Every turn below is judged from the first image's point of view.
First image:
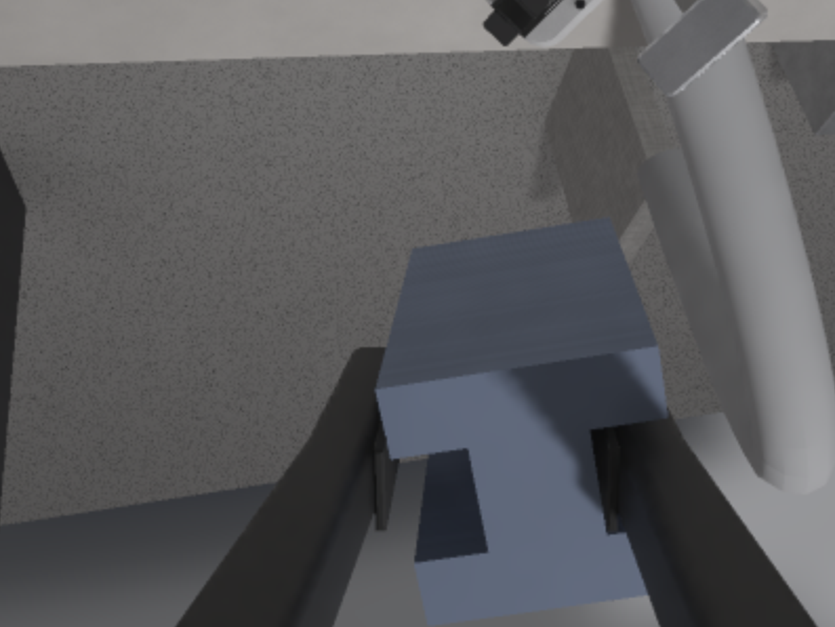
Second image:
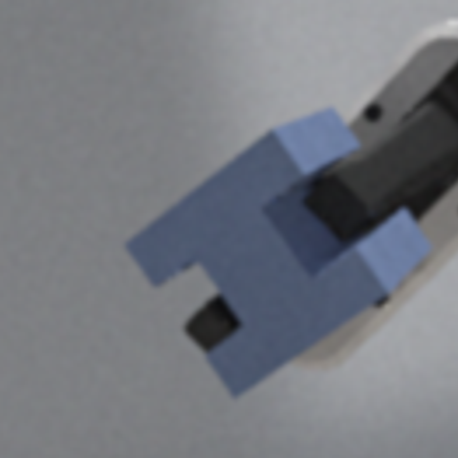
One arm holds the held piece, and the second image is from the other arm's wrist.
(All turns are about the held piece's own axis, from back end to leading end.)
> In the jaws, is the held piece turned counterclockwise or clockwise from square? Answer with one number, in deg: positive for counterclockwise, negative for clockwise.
10
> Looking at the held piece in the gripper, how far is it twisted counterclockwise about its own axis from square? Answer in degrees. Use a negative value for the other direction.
10
